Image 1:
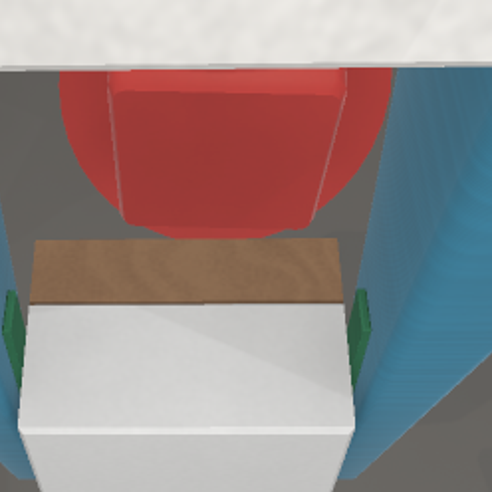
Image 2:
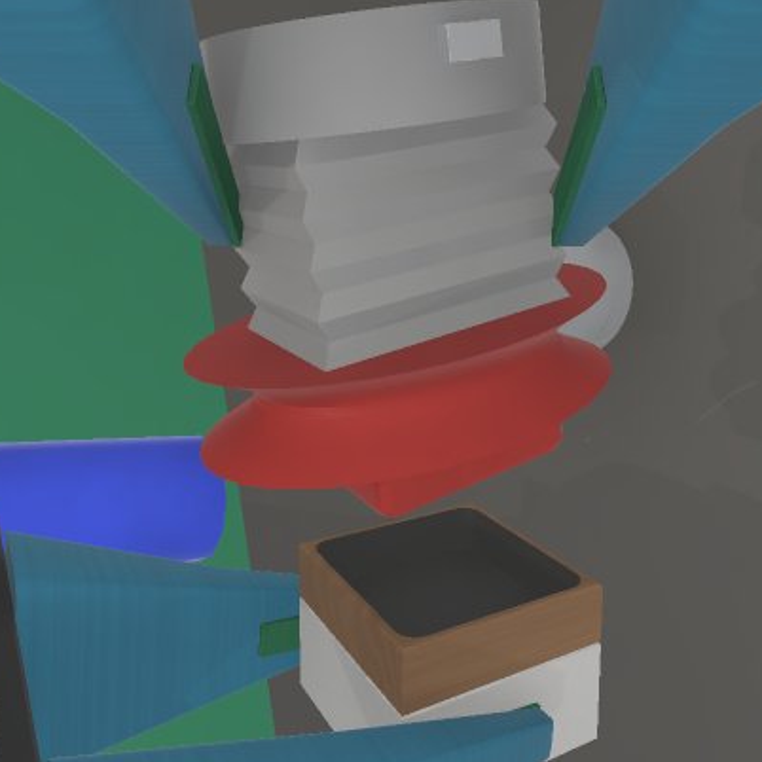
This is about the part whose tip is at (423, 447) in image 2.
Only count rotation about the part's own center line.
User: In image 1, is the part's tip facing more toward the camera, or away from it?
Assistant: toward
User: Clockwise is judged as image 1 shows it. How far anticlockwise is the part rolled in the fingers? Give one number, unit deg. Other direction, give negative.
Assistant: -31
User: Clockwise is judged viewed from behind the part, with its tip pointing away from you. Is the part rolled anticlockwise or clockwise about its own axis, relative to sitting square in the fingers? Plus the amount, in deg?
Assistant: anticlockwise, 31°
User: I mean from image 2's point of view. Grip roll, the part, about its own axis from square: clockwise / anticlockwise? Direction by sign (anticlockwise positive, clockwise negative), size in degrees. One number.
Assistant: 31
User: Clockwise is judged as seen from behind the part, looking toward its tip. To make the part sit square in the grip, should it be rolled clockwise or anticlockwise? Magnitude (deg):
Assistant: clockwise, 31°
